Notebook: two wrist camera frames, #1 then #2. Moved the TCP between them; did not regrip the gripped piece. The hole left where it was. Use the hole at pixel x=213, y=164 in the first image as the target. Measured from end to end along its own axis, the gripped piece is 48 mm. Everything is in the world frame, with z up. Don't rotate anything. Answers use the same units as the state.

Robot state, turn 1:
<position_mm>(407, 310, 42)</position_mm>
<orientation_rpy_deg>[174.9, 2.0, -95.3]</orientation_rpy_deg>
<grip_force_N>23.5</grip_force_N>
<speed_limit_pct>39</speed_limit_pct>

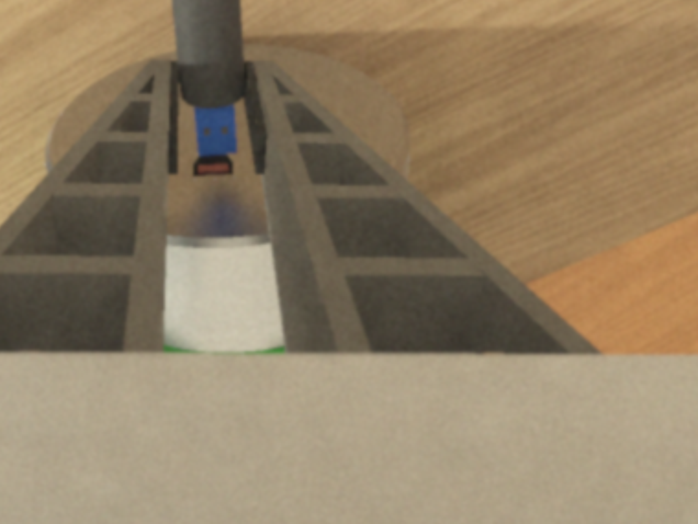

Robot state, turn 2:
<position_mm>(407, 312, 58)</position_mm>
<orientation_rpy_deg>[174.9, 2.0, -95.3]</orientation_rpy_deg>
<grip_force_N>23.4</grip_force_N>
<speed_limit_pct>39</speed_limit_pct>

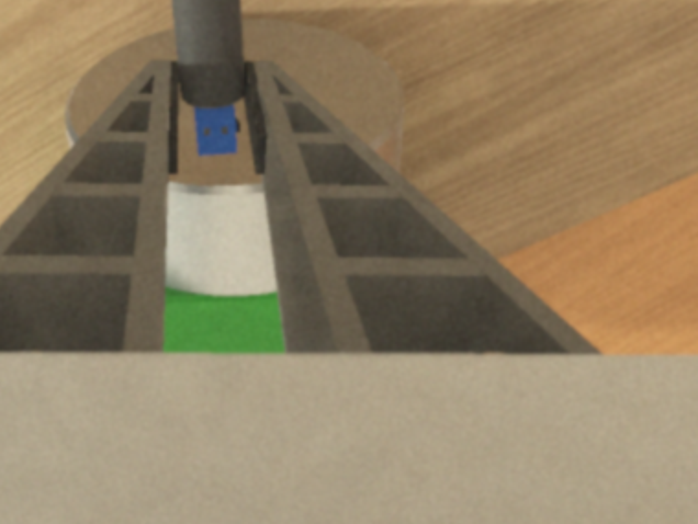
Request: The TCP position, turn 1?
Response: (407, 310, 42)

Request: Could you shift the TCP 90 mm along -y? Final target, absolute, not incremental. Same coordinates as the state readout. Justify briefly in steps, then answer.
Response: Now at (407, 312, 58)
Move by (0, -90, 0)
x: 407 + 0 = 407
y: 312 - 90 = 222
z: 58 + 0 = 58
So: (407, 222, 58)
